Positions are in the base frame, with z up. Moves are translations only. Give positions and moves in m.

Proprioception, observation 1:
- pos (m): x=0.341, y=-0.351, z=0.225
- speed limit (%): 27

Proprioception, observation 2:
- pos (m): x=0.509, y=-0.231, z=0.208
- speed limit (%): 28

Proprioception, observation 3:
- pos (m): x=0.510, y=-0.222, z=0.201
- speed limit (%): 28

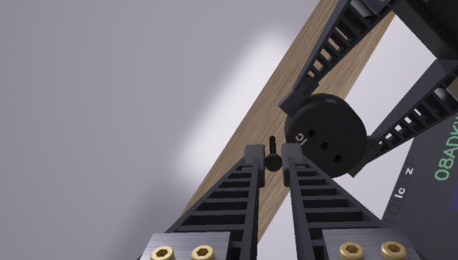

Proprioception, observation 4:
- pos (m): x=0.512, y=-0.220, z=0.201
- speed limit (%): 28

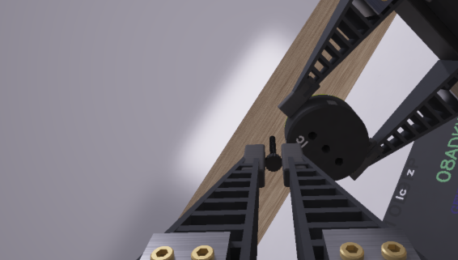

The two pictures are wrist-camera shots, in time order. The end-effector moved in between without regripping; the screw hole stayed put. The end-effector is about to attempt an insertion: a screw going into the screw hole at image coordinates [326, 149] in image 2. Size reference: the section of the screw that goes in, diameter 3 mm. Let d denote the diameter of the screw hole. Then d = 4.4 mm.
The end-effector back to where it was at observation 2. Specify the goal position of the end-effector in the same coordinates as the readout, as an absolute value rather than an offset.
x=0.509, y=-0.231, z=0.208
